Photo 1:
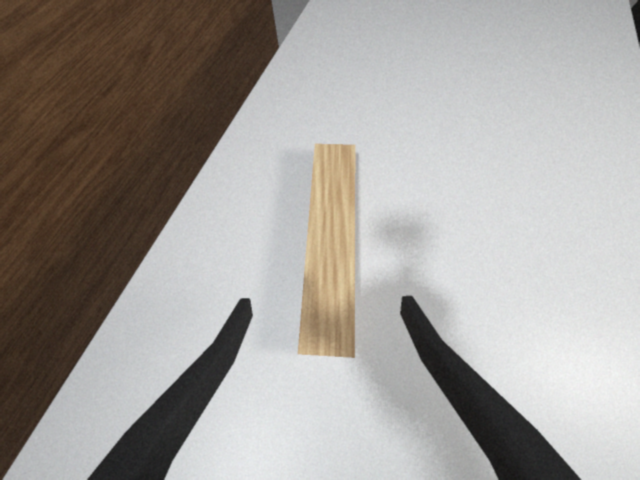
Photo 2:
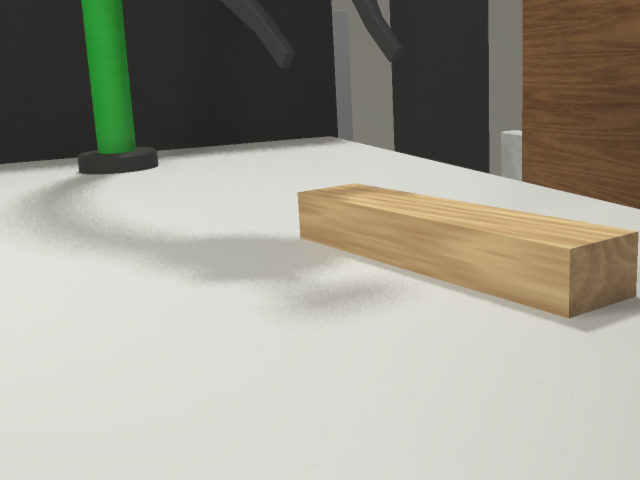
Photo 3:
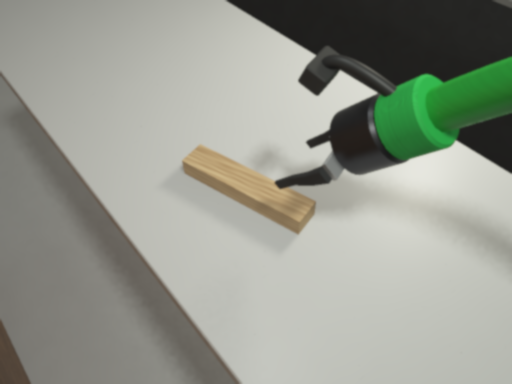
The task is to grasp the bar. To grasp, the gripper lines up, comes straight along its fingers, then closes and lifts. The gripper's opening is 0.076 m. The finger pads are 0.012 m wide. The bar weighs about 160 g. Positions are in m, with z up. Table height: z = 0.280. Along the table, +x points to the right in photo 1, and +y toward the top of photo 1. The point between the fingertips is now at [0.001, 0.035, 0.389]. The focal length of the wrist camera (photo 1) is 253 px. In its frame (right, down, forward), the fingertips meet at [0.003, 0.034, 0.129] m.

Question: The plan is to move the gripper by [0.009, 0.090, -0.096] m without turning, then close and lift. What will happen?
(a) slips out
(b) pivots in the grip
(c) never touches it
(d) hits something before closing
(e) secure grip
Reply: e

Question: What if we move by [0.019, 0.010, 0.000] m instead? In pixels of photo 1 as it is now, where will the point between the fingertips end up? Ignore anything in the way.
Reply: [362, 286]

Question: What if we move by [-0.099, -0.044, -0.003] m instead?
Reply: [112, 405]

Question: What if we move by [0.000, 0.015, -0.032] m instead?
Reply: [325, 289]

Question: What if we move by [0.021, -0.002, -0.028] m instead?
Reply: [360, 317]

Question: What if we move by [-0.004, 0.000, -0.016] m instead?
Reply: [319, 310]

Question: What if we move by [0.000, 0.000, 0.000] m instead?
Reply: [325, 306]

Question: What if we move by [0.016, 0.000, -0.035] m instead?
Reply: [350, 314]

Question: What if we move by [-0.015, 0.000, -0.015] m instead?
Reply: [299, 310]
